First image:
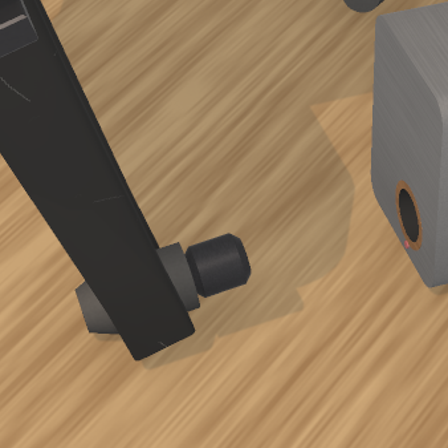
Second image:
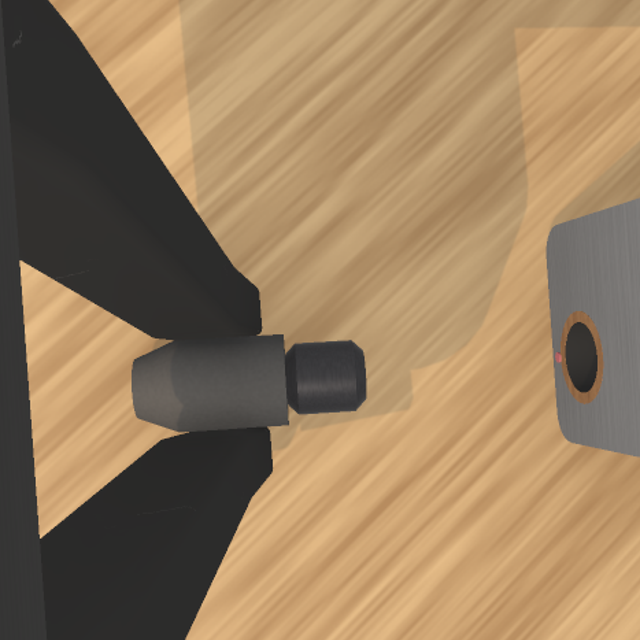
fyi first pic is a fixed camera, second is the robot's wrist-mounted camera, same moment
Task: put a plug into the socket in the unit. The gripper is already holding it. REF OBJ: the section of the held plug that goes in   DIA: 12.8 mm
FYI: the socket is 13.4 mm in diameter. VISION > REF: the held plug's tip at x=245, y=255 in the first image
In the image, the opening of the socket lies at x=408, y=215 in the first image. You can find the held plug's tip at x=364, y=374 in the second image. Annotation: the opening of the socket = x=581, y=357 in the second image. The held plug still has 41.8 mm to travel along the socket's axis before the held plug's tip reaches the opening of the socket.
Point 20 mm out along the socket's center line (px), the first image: x=331, y=233
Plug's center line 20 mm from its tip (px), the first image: x=164, y=283
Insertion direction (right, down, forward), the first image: [0.94, -0.20, 0.29]
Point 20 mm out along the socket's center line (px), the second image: x=480, y=365
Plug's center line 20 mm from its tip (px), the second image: x=252, y=381
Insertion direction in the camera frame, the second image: [0.98, -0.07, 0.21]
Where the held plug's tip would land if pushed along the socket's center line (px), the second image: x=579, y=357
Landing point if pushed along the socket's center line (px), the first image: x=408, y=217
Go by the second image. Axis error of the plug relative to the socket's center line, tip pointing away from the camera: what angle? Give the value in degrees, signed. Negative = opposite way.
-8.5
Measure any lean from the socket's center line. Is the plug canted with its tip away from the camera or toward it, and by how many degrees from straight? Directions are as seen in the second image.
Tip toward the camera, 8.5°
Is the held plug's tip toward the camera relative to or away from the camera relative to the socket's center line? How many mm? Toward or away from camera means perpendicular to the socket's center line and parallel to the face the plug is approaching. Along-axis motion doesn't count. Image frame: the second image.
Away, 1 mm
